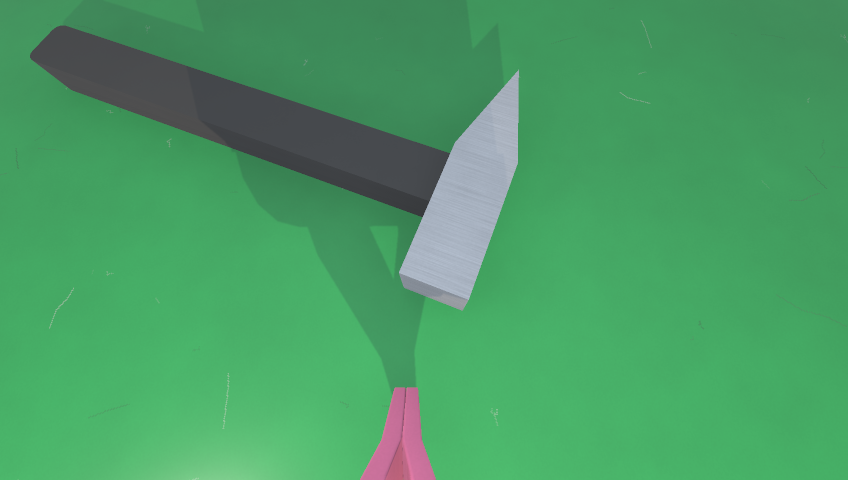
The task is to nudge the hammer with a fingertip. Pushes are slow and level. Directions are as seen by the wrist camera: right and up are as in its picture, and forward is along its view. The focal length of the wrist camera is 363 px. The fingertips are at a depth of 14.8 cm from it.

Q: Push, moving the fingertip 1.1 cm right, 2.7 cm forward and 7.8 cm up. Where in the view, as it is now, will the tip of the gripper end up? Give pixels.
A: [432, 220]

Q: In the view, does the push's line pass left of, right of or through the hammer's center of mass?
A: Through it

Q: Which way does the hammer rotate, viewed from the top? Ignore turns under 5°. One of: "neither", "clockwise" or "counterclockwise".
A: neither
